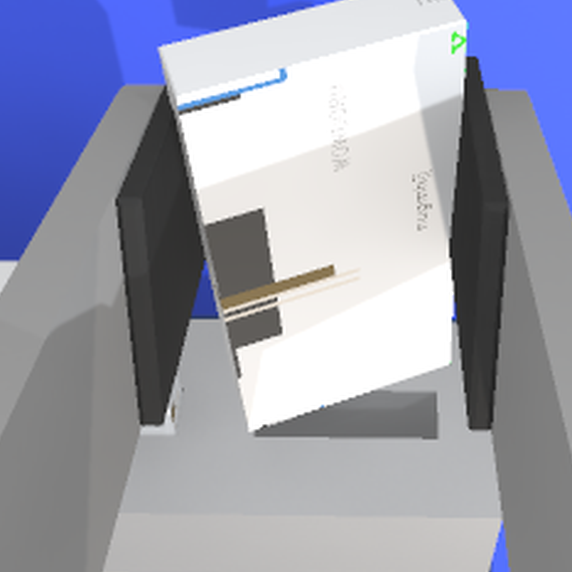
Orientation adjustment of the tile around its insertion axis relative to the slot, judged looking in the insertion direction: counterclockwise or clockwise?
clockwise
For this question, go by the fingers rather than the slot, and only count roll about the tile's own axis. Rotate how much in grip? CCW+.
-21°
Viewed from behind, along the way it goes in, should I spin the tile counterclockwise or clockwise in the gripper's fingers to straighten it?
clockwise
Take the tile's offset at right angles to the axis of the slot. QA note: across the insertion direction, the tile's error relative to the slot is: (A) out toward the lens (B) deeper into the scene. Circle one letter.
A
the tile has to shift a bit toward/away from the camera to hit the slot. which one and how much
away, 6.7 mm
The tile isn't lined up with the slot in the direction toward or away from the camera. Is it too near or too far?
Too near
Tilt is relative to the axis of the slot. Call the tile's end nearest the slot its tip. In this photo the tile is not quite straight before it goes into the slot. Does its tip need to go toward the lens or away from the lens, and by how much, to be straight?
Away from the lens, 3°
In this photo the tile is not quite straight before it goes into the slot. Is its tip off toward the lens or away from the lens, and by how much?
Toward the lens, 3°
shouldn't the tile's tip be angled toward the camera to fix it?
no
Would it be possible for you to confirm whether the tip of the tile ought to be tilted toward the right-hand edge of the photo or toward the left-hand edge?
It ought to be tilted toward the left-hand edge.
